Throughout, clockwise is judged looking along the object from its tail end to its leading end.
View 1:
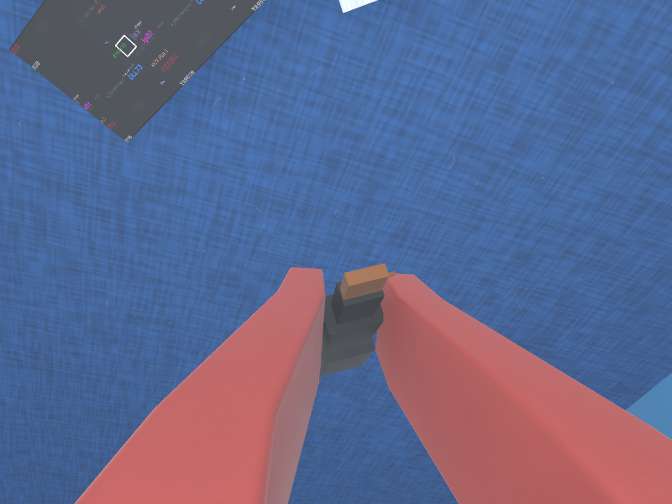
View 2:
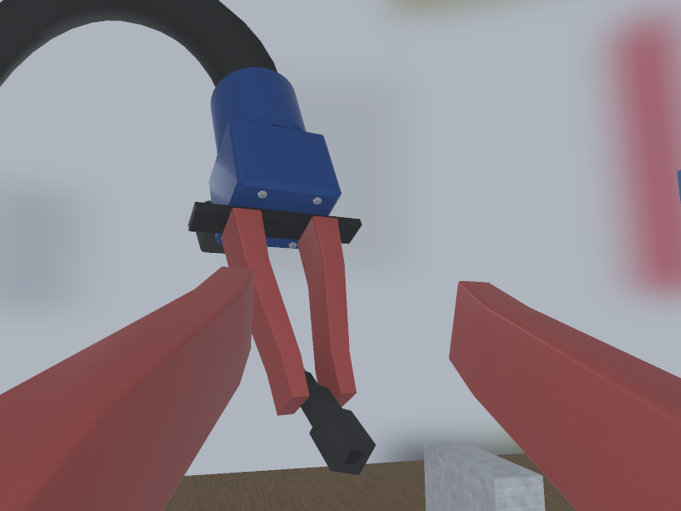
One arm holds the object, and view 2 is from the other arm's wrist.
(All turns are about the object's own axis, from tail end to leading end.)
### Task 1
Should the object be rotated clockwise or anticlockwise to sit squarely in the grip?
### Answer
clockwise
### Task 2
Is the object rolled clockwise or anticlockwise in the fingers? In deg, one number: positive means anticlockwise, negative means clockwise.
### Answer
18
